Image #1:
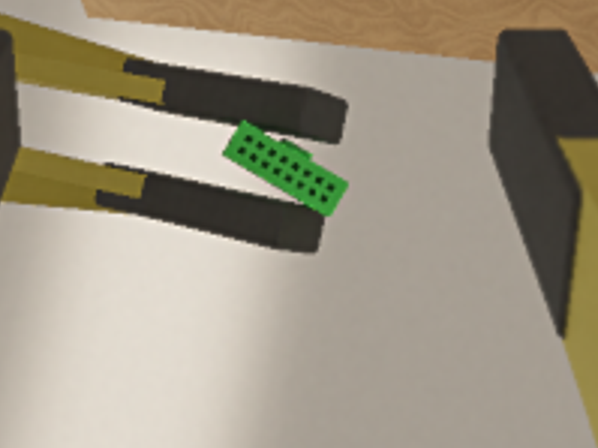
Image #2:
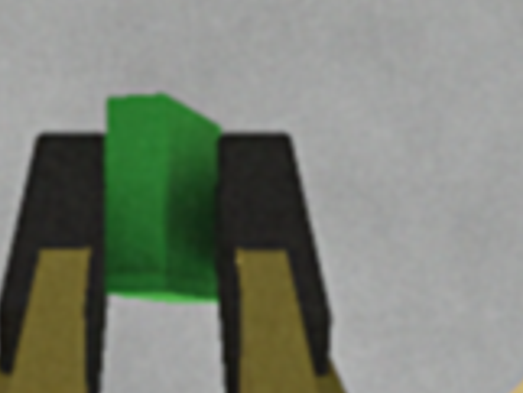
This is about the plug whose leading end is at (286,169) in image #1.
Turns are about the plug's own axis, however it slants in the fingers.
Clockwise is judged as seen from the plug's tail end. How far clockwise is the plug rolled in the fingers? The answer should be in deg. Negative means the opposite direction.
-18
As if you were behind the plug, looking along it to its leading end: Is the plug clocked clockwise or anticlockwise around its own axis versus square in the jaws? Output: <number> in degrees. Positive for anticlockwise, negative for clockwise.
18
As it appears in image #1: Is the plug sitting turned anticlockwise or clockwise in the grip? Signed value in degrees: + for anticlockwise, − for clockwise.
-18
